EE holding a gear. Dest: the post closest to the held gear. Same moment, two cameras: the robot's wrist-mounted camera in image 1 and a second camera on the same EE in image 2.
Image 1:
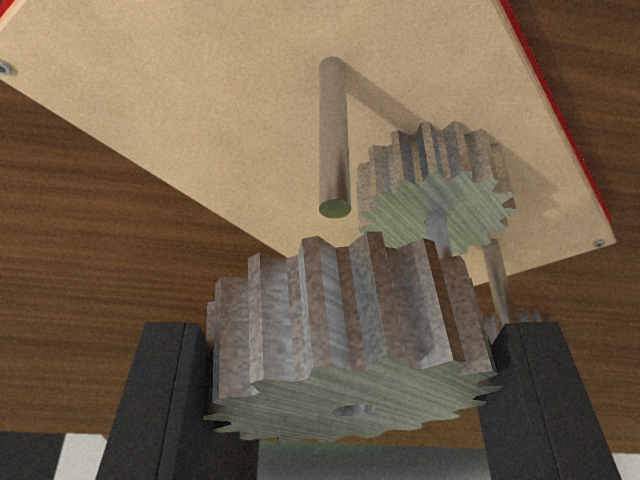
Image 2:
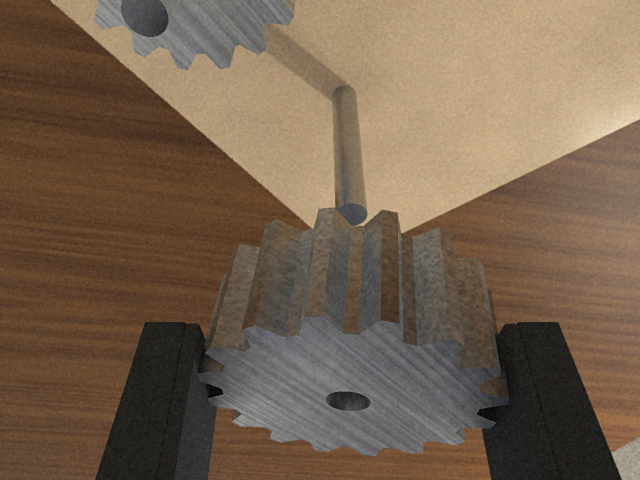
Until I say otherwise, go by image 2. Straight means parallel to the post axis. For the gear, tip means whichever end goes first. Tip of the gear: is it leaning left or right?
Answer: Right.
